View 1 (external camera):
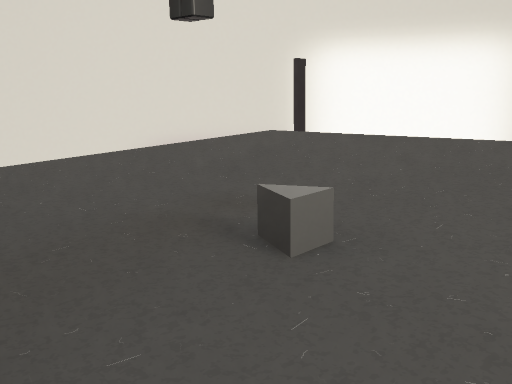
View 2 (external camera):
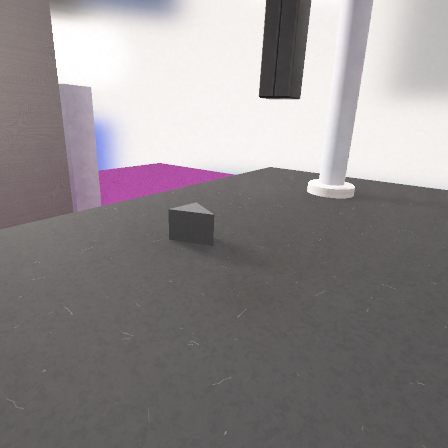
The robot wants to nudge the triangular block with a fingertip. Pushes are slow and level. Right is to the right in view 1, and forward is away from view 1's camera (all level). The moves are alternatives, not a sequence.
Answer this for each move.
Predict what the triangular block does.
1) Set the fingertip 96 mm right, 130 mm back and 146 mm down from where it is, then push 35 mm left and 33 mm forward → It slides, and turns clockwise by about 40° (seen from above).
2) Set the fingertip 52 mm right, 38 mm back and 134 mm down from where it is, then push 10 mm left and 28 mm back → It slides, and turns counterclockwise by about 45° (seen from above).
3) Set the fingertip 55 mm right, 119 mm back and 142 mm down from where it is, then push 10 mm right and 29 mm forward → It slides, and turns counterclockwise by about 10° (seen from above).
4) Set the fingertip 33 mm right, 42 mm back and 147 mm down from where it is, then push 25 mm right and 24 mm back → It slides along with almost no turn.
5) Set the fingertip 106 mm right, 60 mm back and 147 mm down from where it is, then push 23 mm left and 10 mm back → It slides, and turns clockwise by about 20° (seen from above).
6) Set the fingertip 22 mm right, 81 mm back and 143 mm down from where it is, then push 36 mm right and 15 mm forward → It slides, and turns clockwise by about 35° (seen from above).
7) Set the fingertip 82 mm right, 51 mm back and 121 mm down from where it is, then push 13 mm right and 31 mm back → It slides, and turns clockwise by about 35° (seen from above).
